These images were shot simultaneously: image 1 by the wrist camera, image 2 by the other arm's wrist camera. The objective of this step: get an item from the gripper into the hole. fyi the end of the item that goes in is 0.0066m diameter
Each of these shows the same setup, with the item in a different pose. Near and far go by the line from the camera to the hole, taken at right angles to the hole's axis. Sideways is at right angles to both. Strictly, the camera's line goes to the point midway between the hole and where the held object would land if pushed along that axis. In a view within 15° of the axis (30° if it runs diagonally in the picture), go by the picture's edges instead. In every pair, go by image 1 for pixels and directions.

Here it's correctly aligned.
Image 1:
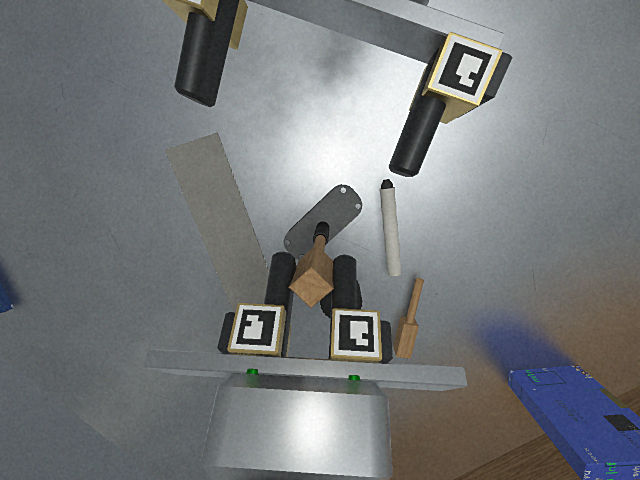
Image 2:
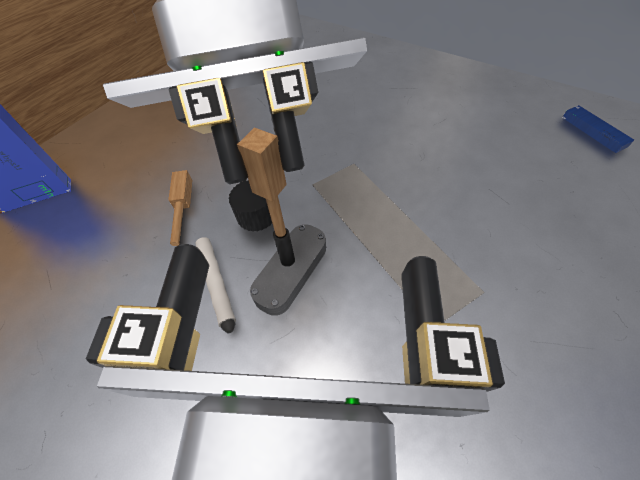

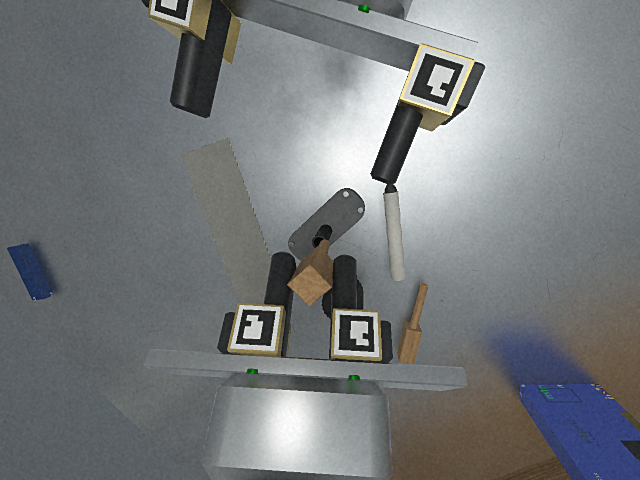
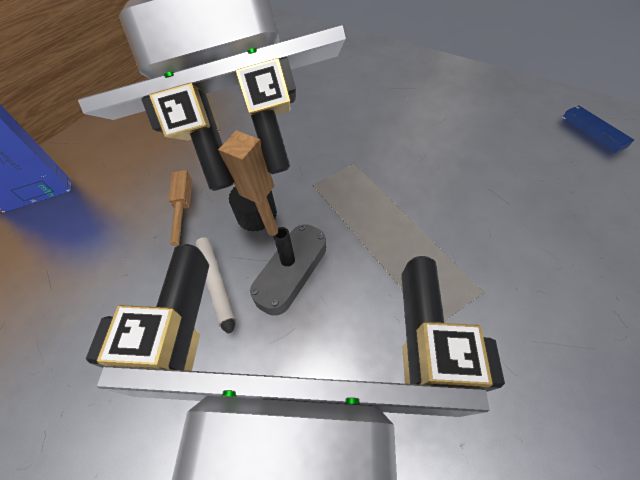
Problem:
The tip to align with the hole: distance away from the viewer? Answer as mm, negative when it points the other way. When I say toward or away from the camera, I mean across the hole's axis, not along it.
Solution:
2.1
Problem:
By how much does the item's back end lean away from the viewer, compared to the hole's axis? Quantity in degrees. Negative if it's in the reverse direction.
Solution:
-4
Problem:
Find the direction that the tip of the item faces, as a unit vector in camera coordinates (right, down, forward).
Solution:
[0.09, -0.22, 0.97]

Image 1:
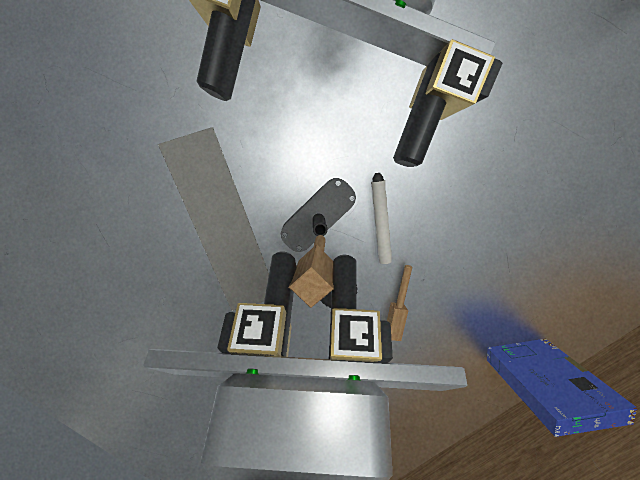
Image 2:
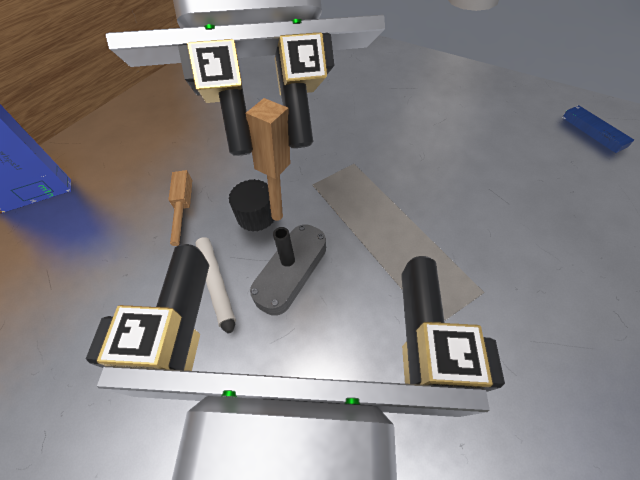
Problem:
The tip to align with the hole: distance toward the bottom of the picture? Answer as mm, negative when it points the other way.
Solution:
-3.8
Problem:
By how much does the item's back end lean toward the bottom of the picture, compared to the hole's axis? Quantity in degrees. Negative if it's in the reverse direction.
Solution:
0
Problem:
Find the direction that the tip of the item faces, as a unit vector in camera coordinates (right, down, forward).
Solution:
[0.04, -0.27, 0.96]

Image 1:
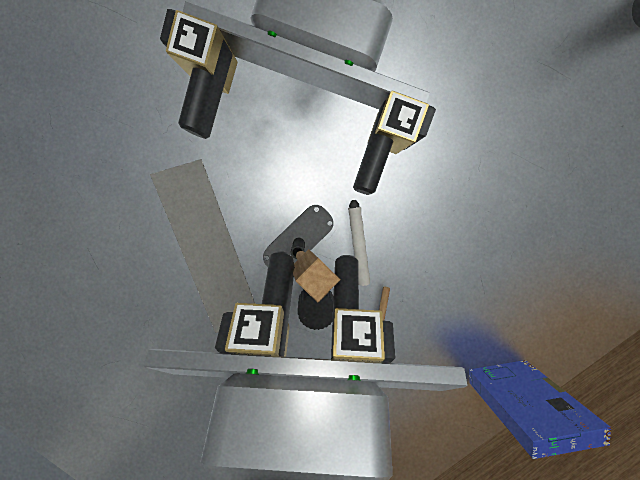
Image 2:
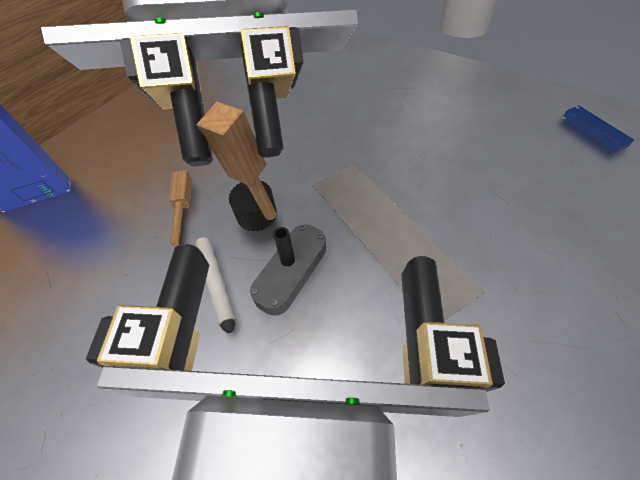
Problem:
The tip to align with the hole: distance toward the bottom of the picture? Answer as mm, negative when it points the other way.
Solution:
3.1
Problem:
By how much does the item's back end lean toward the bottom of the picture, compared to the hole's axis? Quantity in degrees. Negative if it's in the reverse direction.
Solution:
-6
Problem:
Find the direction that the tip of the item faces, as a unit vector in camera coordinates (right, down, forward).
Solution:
[-0.18, -0.08, 0.98]

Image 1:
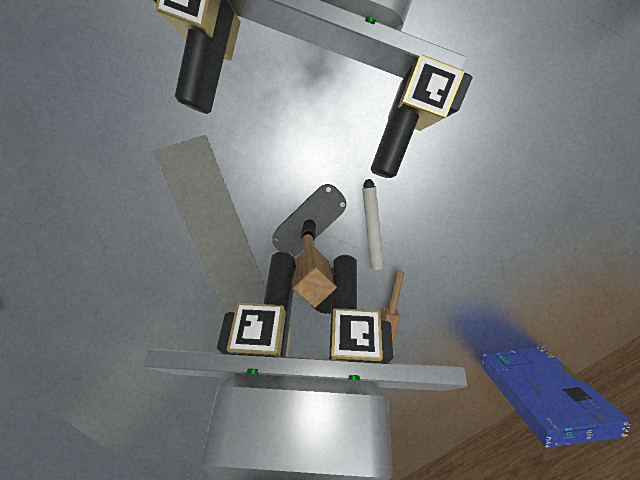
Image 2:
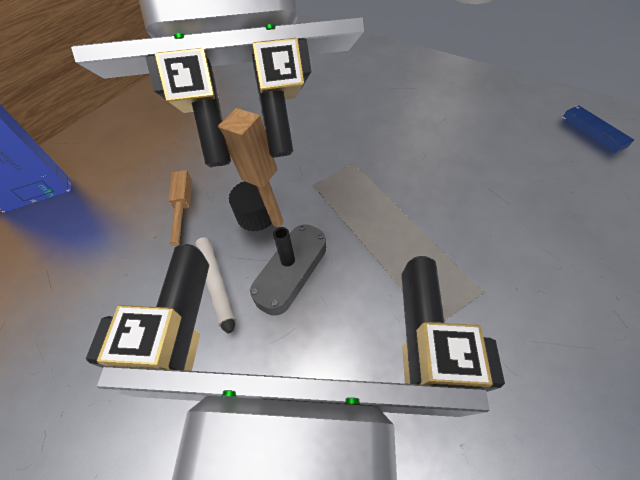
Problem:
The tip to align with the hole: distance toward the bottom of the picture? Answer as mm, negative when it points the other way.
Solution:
1.5
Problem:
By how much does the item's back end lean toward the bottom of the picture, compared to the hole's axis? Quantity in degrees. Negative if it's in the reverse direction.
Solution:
0
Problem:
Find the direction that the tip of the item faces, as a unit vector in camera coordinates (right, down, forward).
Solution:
[-0.10, -0.28, 0.95]

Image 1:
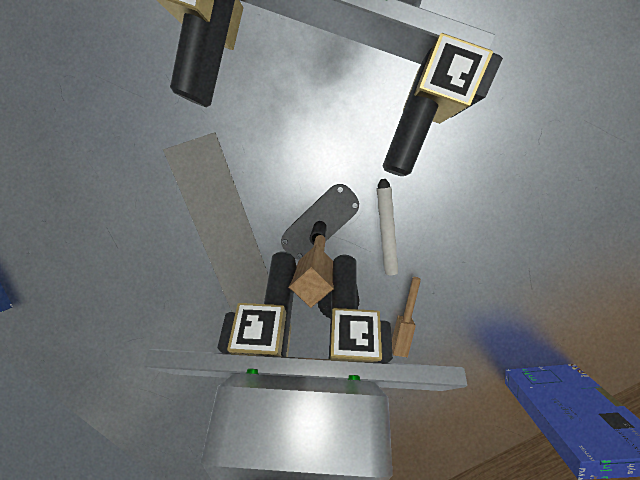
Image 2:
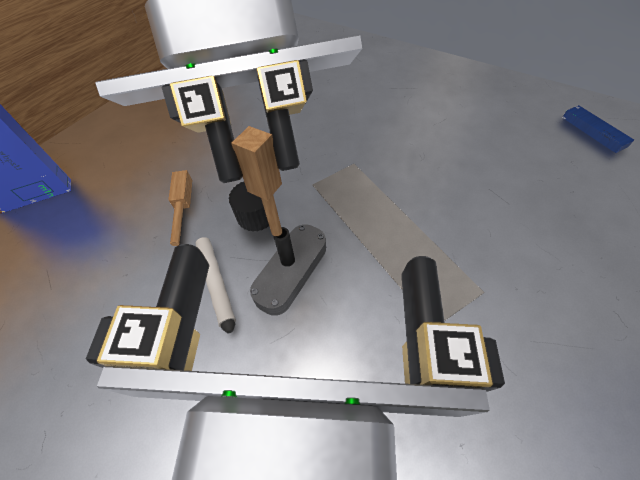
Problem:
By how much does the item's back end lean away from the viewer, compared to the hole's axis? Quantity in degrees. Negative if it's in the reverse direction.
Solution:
0
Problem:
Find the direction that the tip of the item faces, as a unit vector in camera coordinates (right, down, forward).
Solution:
[0.04, -0.27, 0.96]
